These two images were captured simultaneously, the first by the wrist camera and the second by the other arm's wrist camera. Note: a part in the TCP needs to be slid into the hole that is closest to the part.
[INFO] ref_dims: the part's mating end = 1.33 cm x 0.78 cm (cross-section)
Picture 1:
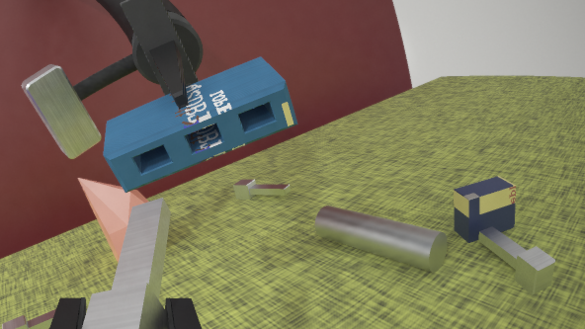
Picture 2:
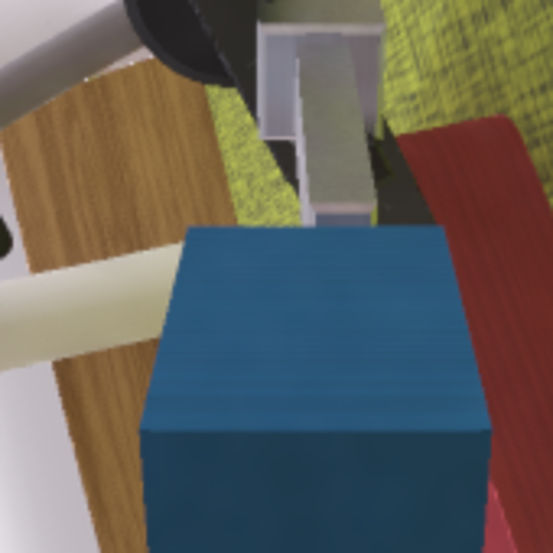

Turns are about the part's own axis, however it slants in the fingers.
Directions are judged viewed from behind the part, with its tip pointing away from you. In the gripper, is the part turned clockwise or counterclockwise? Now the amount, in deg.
27° counterclockwise

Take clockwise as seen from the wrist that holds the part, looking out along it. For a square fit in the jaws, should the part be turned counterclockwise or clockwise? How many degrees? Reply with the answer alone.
27° clockwise

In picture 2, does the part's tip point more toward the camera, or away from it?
toward

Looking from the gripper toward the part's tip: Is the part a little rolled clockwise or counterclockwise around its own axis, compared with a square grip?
counterclockwise

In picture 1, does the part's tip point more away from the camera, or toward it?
away
